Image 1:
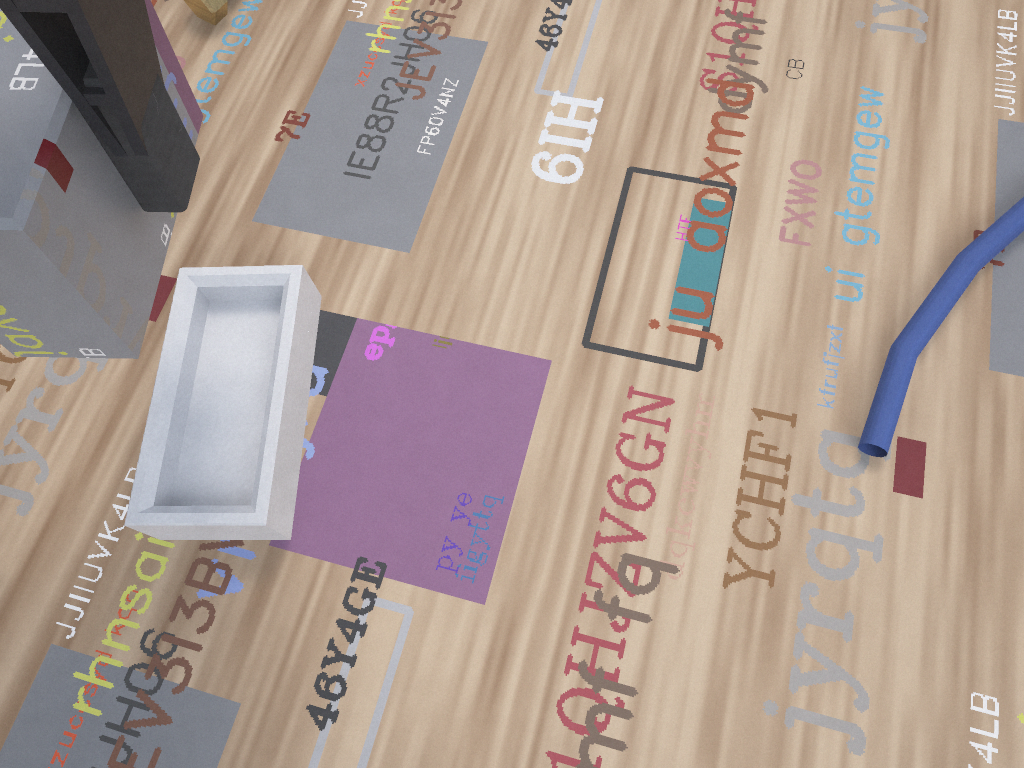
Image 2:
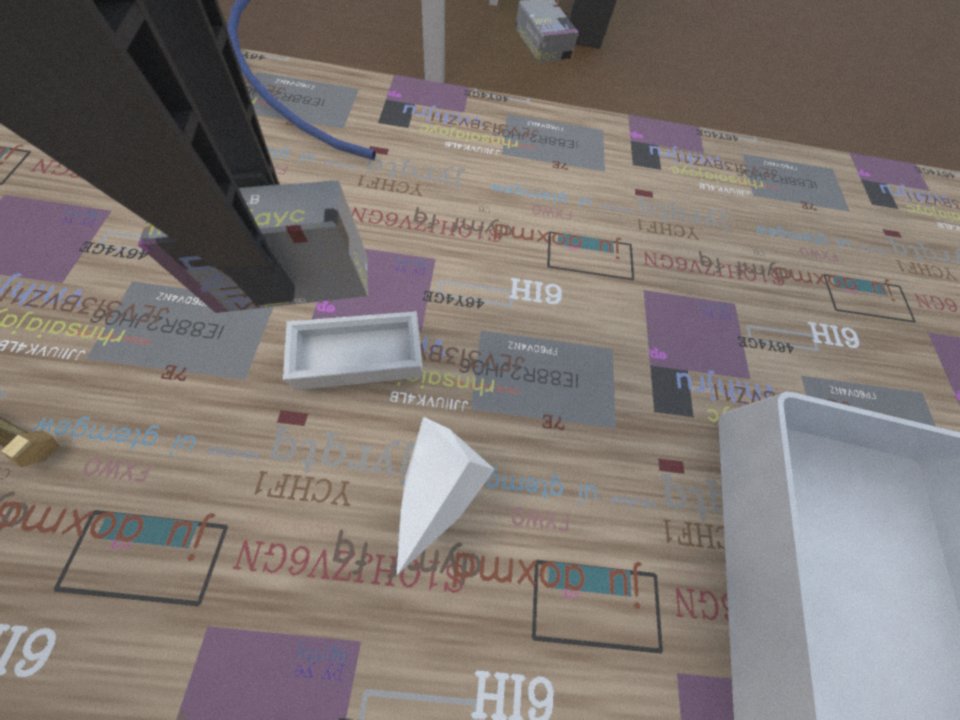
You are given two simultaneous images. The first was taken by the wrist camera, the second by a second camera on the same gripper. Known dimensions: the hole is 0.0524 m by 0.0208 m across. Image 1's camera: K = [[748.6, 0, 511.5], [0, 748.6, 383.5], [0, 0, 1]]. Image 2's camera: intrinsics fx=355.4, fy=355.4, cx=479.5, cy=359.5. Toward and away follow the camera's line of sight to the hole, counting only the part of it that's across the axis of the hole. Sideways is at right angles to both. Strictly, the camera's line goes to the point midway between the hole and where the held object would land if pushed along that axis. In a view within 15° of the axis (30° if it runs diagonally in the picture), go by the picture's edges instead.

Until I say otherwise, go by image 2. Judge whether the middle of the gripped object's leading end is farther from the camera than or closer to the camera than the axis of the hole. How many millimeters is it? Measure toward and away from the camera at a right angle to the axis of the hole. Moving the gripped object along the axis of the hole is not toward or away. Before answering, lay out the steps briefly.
Image 2: lower end at [296, 284], hole at [353, 343]
Image 1: lower end at [120, 229], hole at [218, 385]
Let g be the gap along the axis, d the offset away from image 2's camera, and s the offset to the right in image 2
s ≈ -7.2 mm
In image 2 it looks 26.7 mm out along the axis: 0.48 g + 0.88 d + 0.04 s = 26.7
In image 1 it looks 29.2 mm out along the axis: 0.55 g - 0.33 d - 0.76 s = 29.2
Solving: g = 46.4 mm, d = 5.4 mm
So: 5.4 mm farther

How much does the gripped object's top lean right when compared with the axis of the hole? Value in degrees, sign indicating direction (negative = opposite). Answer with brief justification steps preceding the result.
Lower end at [296, 284]
10 mm back along its center line: [282, 265]
If it were straight, that would be at [284, 267]
The difference has a component of 0.8 px left
At about 3.26 px/mm, that's 0.8 / 3.26 = 0.2 mm
Its top leans asin(0.2 / 10) = 1° that way, so its lower end points right
So: -1

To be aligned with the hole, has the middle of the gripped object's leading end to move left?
No

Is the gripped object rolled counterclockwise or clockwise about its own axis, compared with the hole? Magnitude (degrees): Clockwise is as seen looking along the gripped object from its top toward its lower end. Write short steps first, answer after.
Across its lower end, its midline runs from [224, 292] to [365, 277]
Matched to the hole, that would run from [224, 292] to [365, 277]
So it's rolled about 0°
So: 0°

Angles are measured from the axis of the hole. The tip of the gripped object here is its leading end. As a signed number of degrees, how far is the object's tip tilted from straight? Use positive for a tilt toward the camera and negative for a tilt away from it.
+6°

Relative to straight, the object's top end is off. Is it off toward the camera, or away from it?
away
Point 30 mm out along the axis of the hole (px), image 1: [148, 322]
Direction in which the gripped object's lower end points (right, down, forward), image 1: [-0.02, 0.45, 0.89]
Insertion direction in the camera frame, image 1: [0.06, 0.39, 0.92]
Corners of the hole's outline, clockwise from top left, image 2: [295, 328], [407, 319], [410, 358], [293, 369]
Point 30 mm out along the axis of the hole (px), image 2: [335, 311]
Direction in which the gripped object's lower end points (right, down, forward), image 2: [-0.02, 0.45, 0.89]
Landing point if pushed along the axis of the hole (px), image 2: [333, 341]
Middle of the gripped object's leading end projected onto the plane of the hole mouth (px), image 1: [233, 348]
